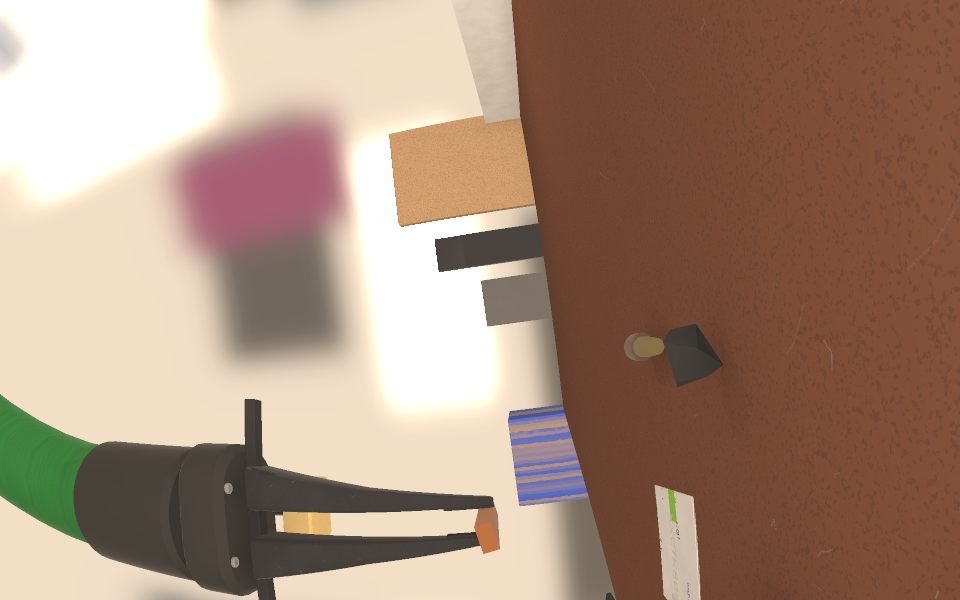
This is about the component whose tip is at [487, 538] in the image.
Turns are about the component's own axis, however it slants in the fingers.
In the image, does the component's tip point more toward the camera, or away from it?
Toward

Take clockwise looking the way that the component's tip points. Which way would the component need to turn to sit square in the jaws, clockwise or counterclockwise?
Counterclockwise

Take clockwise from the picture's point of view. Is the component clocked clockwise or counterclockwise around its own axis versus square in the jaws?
Counterclockwise

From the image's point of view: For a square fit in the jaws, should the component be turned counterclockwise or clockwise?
Clockwise

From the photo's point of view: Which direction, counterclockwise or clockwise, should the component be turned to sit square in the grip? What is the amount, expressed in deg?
12.6° clockwise
